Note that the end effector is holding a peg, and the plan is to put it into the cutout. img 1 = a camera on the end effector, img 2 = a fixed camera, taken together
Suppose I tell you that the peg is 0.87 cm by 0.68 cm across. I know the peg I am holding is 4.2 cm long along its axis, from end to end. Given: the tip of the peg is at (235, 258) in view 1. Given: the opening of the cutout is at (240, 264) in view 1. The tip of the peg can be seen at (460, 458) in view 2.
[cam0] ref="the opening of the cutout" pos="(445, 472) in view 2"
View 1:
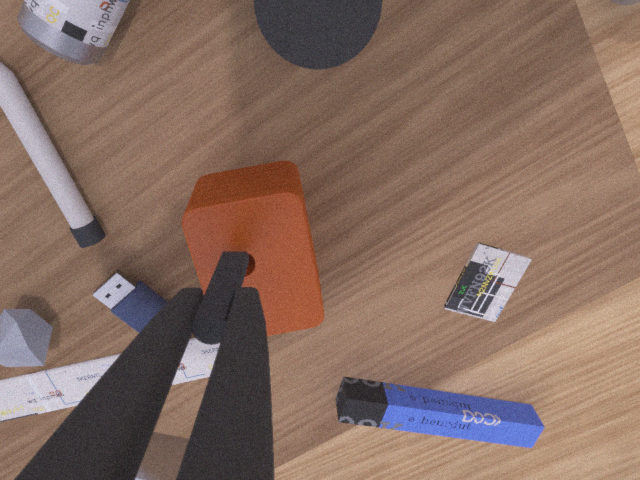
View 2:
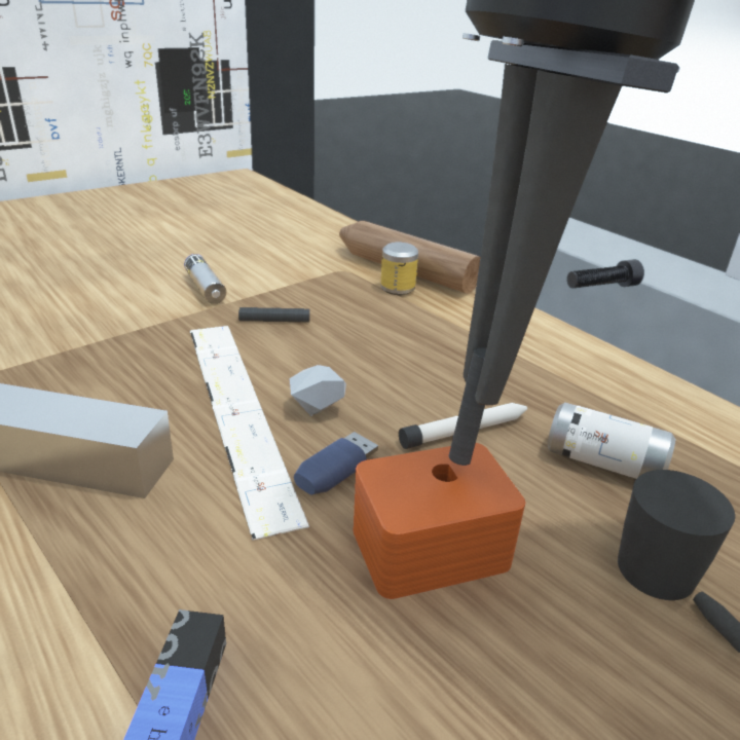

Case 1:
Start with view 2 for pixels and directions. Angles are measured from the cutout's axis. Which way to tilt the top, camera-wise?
Toward the camera.

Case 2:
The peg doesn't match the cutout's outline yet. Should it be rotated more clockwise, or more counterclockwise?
It should be rotated more counterclockwise.

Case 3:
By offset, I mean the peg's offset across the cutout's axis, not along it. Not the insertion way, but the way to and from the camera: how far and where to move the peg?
2.5 mm closer to the camera

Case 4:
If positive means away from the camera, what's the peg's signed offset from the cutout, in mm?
+2.5 mm

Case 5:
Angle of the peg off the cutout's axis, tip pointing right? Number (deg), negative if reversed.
-5

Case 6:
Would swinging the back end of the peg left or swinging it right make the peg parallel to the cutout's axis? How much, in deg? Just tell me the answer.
Left, 5°
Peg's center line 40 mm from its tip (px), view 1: (211, 325)
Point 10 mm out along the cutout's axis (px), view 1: (238, 280)
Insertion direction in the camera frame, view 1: [-0.07, -0.46, 0.89]
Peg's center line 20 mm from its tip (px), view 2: (472, 410)
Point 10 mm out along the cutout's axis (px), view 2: (448, 450)
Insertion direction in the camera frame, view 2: [-0.05, 0.85, 0.52]
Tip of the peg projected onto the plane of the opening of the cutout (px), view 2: (458, 470)
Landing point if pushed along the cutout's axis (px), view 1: (236, 250)

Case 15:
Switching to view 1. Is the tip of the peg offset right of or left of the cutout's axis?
Left

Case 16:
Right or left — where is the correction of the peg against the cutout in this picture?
Right
